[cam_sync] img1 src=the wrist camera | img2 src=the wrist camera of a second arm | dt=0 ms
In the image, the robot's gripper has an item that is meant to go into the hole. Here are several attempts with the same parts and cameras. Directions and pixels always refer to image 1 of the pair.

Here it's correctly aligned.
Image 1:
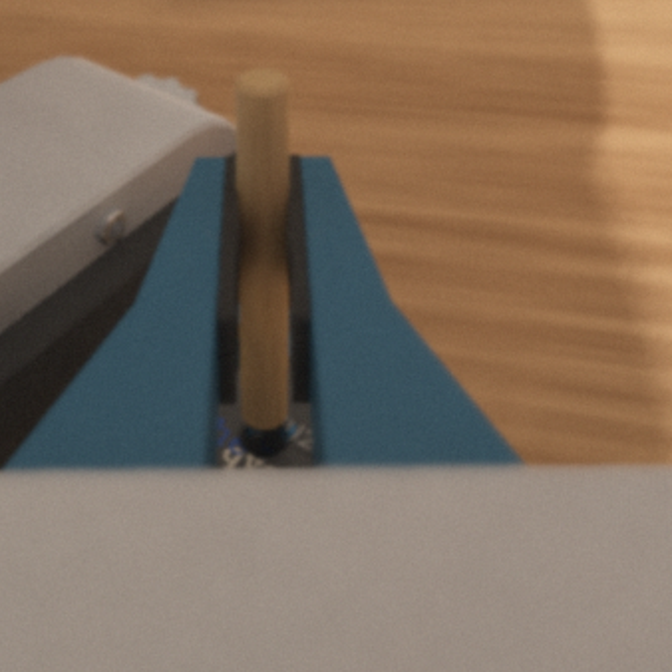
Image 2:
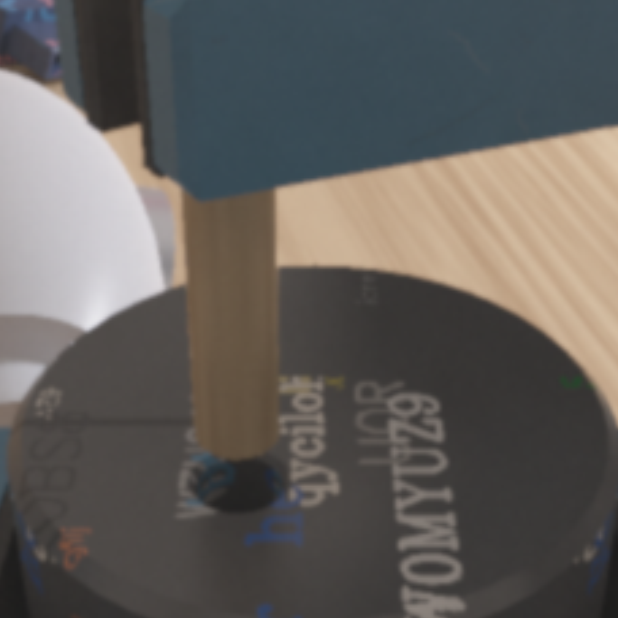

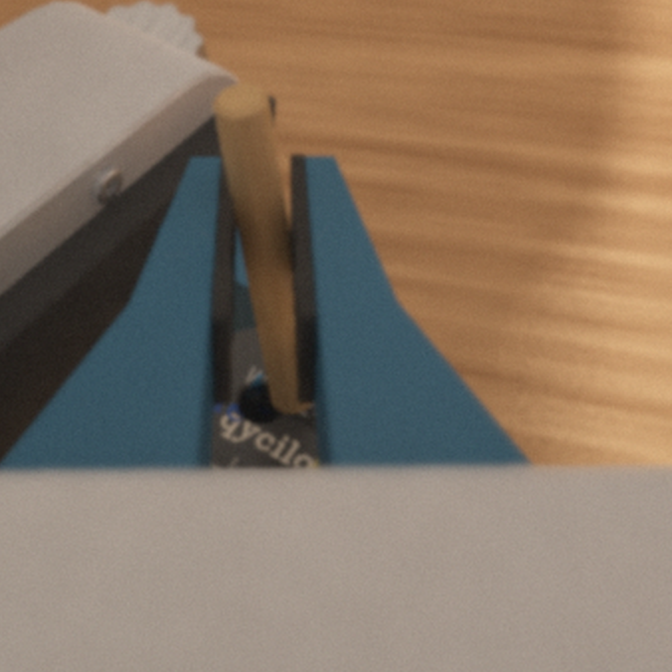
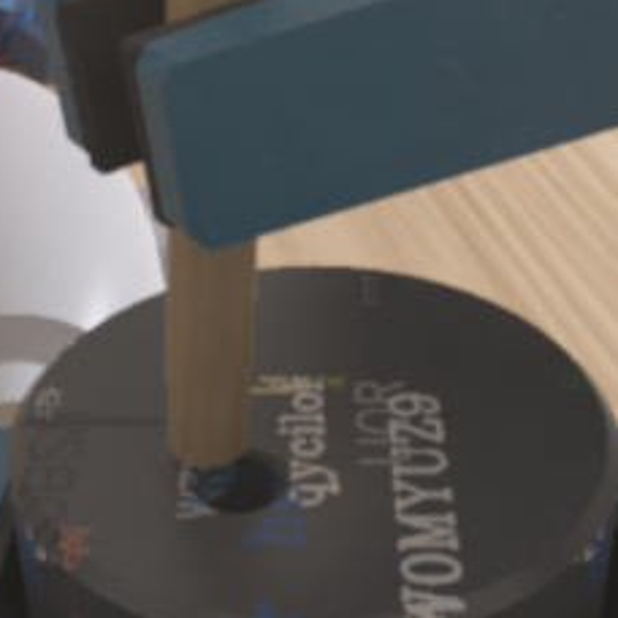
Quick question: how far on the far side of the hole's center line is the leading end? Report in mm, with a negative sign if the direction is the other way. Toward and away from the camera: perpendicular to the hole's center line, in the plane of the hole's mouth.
0.1
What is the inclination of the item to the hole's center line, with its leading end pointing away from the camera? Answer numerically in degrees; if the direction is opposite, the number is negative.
0
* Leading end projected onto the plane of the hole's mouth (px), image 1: (293, 400)
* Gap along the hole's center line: 0.4 mm

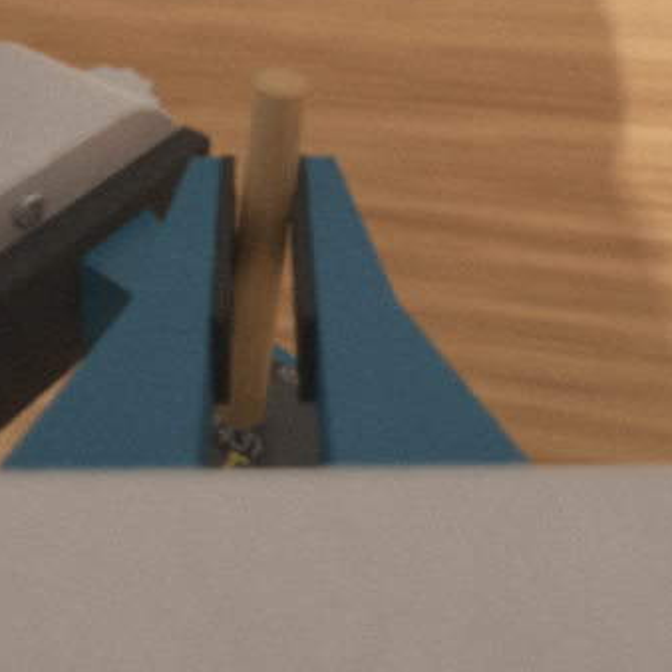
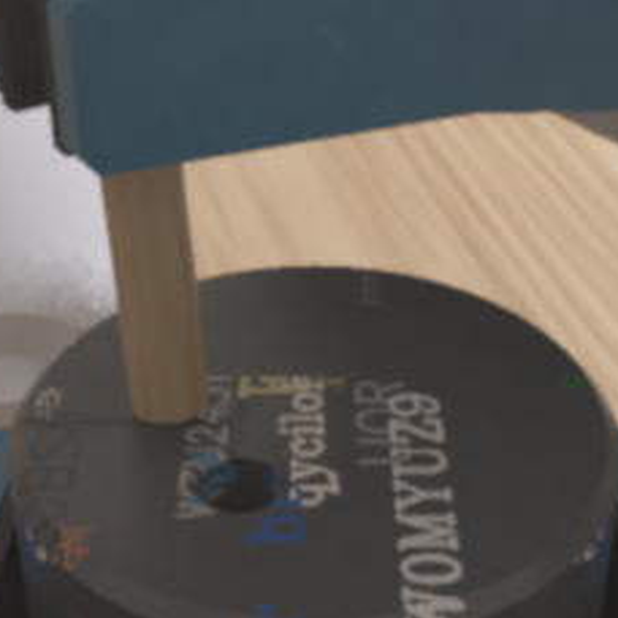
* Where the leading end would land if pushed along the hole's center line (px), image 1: (240, 417)
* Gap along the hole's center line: 0.3 mm
